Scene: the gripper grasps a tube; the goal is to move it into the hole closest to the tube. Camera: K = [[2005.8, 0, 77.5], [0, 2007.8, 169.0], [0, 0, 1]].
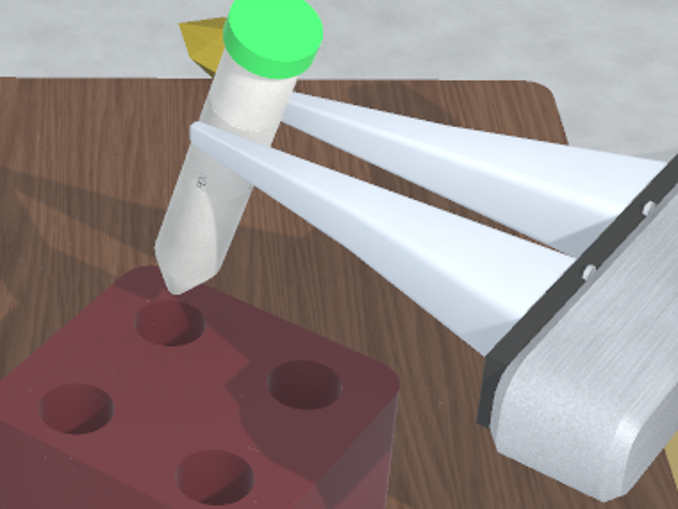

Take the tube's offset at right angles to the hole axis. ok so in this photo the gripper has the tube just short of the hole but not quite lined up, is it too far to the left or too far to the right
too far to the right
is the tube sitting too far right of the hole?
yes
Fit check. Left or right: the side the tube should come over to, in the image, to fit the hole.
Left
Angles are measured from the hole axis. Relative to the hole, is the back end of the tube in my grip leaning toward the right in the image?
Yes
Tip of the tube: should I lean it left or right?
Right.
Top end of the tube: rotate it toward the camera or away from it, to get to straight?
Away
